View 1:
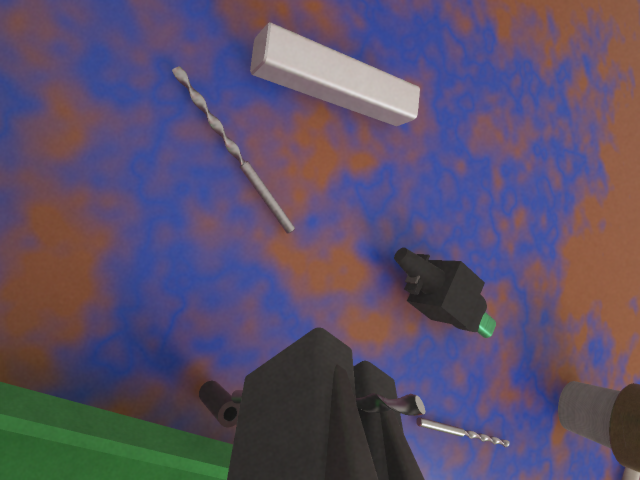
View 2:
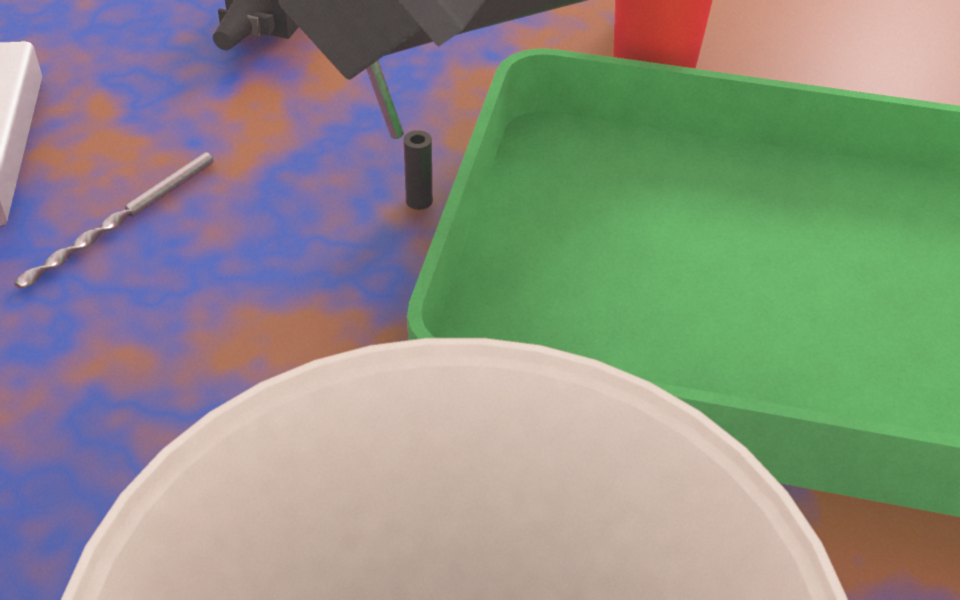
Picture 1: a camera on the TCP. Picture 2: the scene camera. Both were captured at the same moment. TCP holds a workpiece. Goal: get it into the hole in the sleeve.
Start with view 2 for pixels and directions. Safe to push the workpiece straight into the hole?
No. Swing the workpiece's rear end 15 degrees right and 8 degrees towards the camera, pivoting on its leading end. Shift the workpiece 4.2 mm right and 0.6 mm towards the camera. Then guide it straight in.
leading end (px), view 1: (236, 396)
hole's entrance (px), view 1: (230, 414)
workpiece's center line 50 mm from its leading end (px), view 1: (399, 404)
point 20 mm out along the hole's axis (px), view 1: (263, 449)
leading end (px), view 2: (397, 136)
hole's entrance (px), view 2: (417, 139)
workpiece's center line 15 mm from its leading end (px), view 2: (376, 75)
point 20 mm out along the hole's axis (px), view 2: (415, 60)
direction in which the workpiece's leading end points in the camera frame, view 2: [0.26, 0.76, 0.60]
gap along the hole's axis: 0.5 mm
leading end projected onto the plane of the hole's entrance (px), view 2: (397, 137)
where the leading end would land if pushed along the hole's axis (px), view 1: (235, 395)
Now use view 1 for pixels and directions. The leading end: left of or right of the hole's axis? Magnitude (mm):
right, 1.3 mm
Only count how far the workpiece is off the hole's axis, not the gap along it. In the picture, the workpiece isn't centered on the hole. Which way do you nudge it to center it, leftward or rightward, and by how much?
Leftward, 1.3 mm
